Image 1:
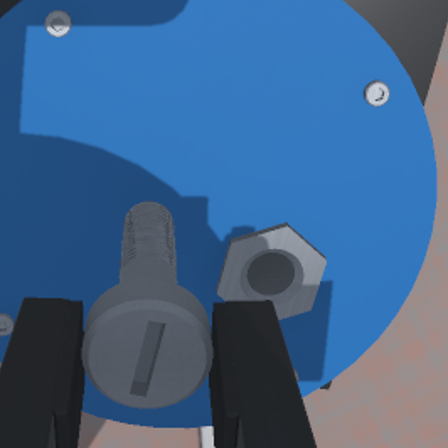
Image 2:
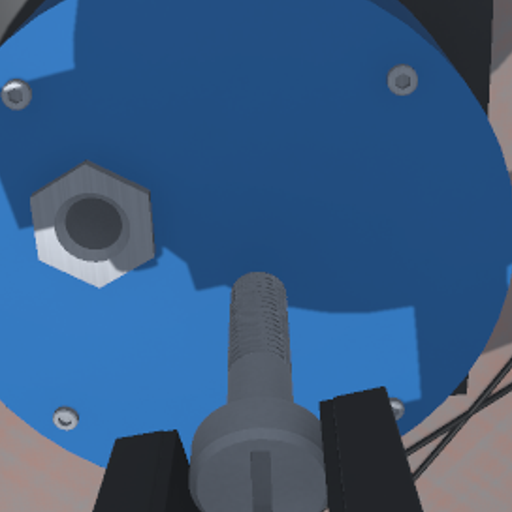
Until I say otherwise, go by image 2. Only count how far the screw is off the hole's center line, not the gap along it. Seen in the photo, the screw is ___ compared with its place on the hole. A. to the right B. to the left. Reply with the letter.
A
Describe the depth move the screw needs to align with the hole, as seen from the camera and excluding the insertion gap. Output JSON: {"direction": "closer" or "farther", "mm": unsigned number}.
{"direction": "closer", "mm": 4.1}
